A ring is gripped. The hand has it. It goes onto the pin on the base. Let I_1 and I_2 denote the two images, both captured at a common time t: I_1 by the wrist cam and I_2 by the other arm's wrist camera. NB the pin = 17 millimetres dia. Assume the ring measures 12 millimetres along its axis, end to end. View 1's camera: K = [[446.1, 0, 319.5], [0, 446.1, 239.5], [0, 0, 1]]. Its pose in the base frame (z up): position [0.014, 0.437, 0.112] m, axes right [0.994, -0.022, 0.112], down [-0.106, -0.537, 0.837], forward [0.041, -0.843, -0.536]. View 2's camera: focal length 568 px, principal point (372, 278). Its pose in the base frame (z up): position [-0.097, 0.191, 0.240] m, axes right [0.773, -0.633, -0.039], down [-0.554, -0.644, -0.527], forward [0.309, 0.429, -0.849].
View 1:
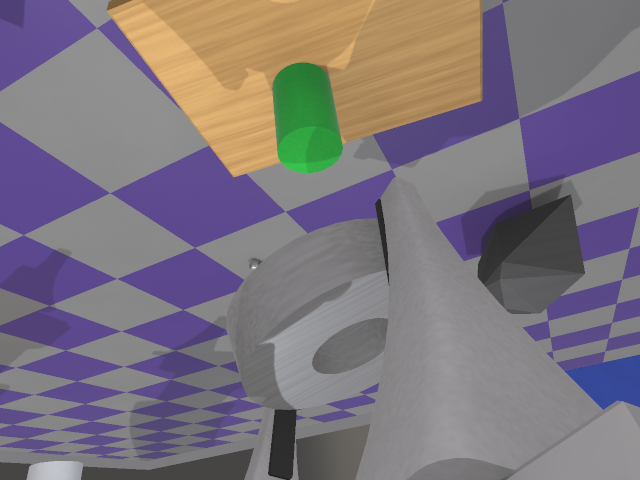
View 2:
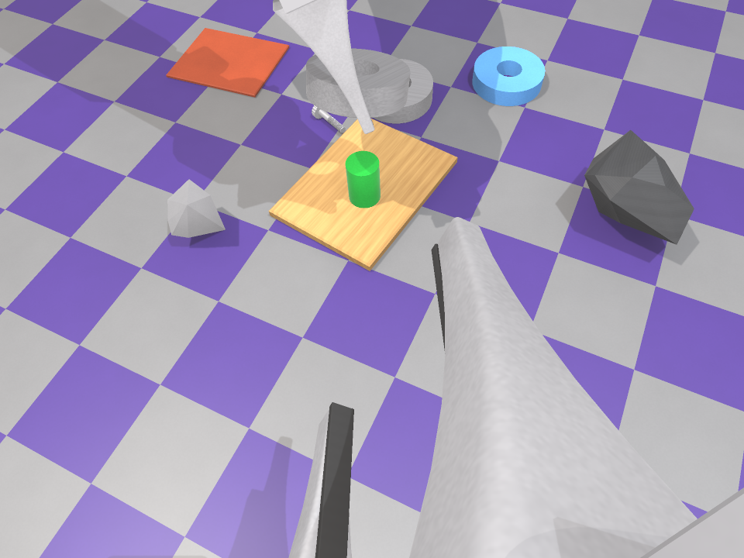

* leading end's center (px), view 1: (330, 297)
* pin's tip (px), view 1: (310, 151)
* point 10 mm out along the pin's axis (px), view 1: (314, 180)
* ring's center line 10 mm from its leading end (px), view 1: (350, 336)
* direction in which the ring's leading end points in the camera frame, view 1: [-0.37, -0.68, 0.63]
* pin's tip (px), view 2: (362, 163)
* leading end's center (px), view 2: (356, 95)
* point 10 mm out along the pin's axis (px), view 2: (361, 148)
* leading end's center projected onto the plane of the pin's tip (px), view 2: (362, 163)
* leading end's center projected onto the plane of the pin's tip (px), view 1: (310, 150)
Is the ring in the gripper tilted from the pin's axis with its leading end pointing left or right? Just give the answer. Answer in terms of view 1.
left
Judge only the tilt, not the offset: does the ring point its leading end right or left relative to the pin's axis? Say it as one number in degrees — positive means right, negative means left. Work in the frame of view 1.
-16
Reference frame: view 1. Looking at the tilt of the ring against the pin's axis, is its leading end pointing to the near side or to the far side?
far side
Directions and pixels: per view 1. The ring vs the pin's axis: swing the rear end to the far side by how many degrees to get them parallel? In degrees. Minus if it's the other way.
9
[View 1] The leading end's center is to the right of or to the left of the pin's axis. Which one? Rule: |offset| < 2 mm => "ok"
ok
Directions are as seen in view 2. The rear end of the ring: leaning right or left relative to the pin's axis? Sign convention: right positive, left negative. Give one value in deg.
7
